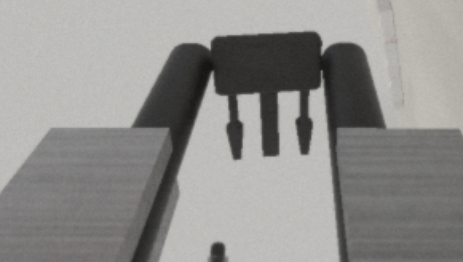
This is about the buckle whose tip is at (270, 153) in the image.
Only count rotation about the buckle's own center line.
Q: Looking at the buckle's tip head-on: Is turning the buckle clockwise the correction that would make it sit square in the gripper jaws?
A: No
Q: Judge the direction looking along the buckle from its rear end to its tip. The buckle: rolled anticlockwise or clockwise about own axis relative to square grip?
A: Anticlockwise
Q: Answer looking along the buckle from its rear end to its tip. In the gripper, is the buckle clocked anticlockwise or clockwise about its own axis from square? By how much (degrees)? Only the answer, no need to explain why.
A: 7° anticlockwise
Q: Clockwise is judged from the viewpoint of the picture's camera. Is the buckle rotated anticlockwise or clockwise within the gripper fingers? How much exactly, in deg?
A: 7° anticlockwise
